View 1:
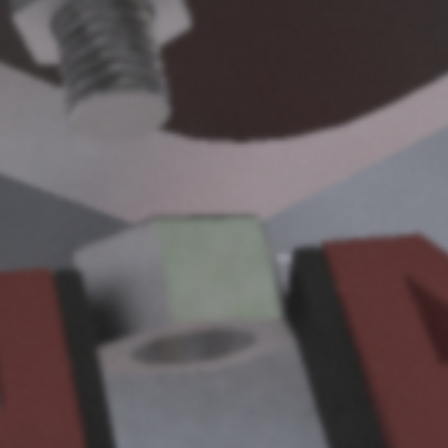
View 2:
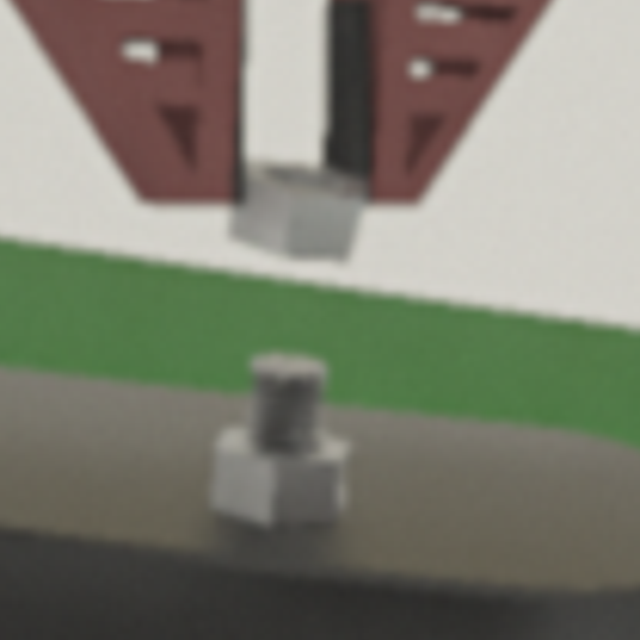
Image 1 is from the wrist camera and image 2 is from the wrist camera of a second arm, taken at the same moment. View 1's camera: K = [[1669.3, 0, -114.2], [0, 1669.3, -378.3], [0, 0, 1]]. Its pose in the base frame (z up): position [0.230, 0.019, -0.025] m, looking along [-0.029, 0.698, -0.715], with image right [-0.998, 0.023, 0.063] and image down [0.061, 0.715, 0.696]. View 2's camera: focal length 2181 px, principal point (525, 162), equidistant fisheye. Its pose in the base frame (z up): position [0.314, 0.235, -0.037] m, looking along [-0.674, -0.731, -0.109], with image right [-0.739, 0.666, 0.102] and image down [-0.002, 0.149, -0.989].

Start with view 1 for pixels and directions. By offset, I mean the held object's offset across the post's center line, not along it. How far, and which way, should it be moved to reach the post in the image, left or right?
1.6 mm left

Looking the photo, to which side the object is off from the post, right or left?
Right

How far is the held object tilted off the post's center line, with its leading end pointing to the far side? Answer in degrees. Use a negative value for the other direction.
-8.3

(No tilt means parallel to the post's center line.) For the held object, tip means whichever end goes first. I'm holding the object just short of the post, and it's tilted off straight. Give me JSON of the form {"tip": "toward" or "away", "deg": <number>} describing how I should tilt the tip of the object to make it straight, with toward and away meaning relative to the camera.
{"tip": "away", "deg": 8.3}

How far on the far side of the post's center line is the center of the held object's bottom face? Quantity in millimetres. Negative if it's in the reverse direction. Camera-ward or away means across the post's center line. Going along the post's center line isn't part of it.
-2.5
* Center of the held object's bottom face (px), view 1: (174, 244)
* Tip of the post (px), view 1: (120, 118)
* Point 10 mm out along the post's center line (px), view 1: (151, 292)
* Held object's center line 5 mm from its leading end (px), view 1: (193, 345)
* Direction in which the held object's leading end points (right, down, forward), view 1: [-0.09, -0.79, 0.61]
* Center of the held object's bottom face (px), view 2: (291, 242)
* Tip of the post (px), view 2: (289, 363)
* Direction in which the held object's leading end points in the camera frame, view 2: [-0.21, 0.96, 0.20]
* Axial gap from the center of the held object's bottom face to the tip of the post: 8.8 mm
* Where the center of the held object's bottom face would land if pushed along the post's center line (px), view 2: (281, 354)
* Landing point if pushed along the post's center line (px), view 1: (144, 92)

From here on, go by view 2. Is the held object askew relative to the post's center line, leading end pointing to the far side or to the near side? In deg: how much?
5.9° to the far side

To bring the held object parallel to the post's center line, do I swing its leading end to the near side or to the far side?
Near side

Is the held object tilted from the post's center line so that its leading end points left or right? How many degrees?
5.8° left

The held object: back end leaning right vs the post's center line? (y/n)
Yes
